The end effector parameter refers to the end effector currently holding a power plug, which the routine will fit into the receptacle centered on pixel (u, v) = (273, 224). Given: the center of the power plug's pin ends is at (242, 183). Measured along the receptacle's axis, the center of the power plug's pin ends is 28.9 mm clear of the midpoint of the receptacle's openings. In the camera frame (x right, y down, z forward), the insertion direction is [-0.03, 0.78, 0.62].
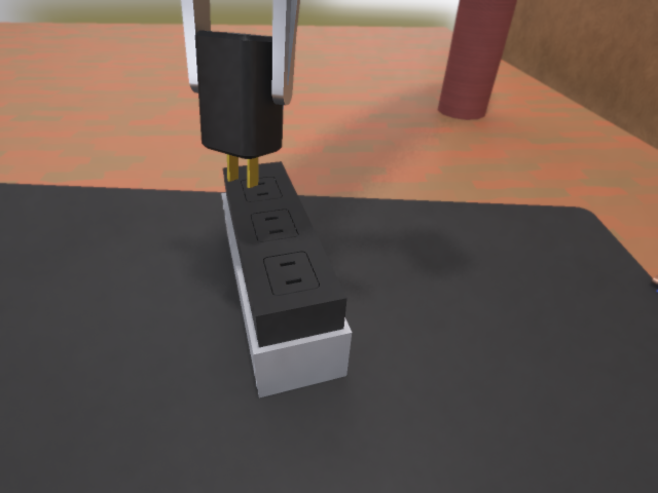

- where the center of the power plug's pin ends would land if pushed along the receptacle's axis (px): (247, 230)
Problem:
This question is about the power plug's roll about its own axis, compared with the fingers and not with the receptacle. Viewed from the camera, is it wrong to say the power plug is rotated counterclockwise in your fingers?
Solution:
Yes
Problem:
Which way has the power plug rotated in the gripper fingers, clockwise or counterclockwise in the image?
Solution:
Clockwise
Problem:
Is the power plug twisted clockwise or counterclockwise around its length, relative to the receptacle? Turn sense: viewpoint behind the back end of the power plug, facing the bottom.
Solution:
counterclockwise
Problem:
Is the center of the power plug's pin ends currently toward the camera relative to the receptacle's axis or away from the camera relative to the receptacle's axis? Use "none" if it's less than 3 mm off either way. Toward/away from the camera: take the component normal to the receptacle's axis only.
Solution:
toward
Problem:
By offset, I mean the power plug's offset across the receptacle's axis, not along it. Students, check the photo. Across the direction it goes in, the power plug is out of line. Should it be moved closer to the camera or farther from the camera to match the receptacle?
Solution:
Farther
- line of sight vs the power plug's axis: 70°
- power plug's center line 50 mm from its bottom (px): (241, 73)
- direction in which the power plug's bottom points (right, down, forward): [-0.08, 0.88, 0.47]
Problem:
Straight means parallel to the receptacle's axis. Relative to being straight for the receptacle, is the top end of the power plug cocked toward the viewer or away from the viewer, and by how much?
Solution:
Away from the viewer, 10°
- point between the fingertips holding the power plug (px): (240, 98)
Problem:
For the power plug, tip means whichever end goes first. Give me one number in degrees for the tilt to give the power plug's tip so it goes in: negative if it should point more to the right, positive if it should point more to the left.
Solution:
-5°
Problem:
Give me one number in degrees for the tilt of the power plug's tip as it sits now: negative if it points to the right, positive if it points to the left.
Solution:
+5°
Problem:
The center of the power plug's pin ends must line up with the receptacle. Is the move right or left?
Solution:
right
